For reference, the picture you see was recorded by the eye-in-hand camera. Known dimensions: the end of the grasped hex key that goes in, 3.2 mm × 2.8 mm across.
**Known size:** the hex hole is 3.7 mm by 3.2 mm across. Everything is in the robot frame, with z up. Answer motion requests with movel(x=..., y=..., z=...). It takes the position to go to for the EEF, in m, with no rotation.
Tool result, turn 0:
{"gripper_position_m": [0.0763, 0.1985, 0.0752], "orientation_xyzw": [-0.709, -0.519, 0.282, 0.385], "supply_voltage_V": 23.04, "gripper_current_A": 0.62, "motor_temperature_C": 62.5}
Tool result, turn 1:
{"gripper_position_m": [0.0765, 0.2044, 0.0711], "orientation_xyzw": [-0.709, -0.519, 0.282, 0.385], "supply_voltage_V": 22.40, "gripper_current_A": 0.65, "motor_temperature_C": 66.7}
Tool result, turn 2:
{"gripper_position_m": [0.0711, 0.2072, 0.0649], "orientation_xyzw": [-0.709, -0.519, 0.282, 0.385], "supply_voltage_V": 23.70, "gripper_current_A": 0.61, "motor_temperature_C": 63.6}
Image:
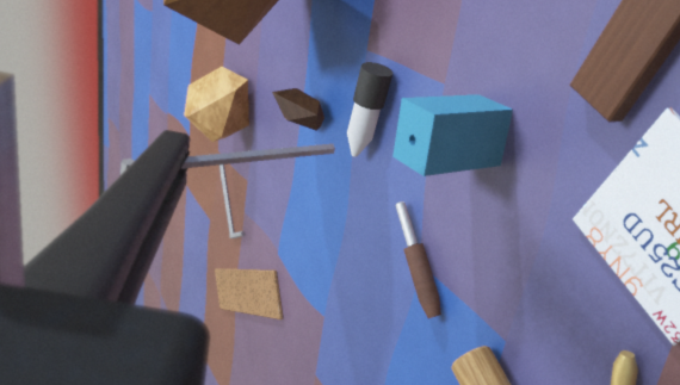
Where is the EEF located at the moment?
[0.0711, 0.2072, 0.0649]
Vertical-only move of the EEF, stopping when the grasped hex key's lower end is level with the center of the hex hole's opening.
movel(x=0.0711, y=0.2072, z=0.0362)
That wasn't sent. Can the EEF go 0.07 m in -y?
movel(x=0.0711, y=0.1372, z=0.0649)
